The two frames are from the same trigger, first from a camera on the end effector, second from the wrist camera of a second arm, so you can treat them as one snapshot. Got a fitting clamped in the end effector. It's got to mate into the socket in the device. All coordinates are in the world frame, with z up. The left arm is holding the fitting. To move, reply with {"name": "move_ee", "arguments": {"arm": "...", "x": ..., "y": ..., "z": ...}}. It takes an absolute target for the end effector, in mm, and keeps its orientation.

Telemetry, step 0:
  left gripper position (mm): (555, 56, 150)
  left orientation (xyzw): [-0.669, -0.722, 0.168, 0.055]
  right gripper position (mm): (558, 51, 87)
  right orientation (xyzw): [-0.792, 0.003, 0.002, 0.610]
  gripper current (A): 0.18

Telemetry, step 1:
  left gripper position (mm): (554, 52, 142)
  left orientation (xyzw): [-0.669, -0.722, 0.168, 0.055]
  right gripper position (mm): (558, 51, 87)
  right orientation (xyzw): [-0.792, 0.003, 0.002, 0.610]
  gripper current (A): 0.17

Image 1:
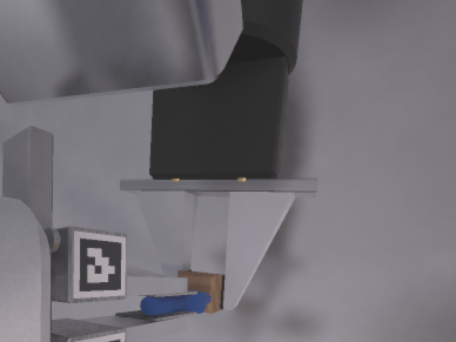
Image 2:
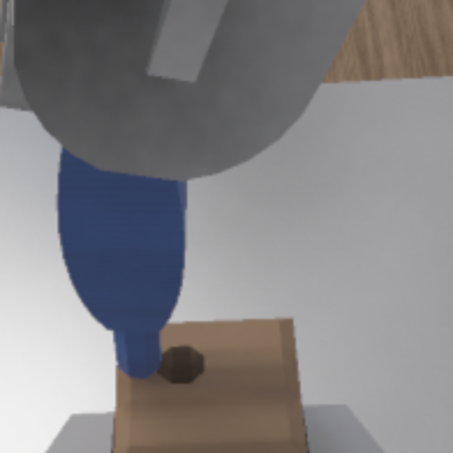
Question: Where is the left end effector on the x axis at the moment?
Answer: 554 mm
